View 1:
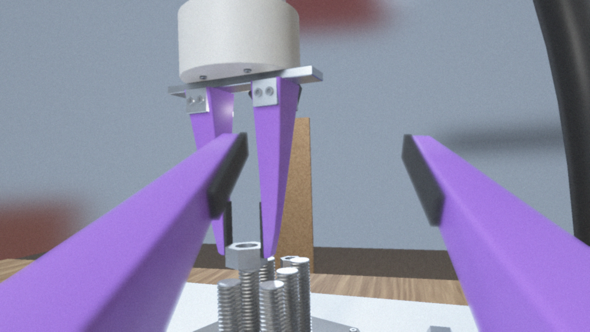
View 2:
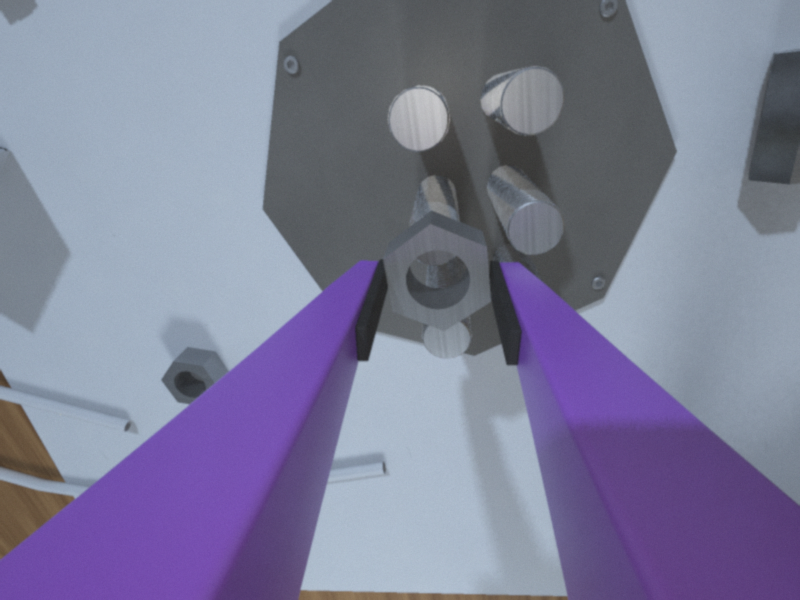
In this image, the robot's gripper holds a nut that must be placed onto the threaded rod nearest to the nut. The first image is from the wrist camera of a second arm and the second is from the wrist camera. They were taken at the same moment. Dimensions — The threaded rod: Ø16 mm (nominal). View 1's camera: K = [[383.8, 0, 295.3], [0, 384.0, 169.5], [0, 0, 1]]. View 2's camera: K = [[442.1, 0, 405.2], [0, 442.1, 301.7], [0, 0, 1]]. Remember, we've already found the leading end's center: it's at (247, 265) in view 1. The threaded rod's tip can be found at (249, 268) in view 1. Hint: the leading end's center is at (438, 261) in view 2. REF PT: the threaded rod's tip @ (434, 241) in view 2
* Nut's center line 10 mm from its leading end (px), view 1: (246, 250)
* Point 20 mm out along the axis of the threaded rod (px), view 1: (248, 240)
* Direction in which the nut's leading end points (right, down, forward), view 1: [0.03, 1.00, 0.00]
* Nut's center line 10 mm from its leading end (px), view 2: (437, 275)
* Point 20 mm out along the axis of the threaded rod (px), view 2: (432, 267)
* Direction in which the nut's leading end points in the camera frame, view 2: [0.07, -0.44, 0.90]
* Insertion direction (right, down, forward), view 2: [0.07, -0.44, 0.90]
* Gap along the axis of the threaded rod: 3.8 mm
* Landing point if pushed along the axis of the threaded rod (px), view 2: (438, 257)
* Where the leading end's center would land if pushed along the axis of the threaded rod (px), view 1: (247, 270)

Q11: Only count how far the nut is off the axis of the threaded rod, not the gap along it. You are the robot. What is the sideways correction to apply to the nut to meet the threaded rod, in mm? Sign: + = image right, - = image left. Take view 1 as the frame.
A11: +1.4 mm

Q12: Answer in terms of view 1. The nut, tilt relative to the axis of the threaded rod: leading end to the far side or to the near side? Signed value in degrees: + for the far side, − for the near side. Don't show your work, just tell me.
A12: 0

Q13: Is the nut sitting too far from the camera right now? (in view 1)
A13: No

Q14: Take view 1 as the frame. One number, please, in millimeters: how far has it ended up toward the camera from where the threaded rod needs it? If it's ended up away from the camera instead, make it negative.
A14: +4.7 mm
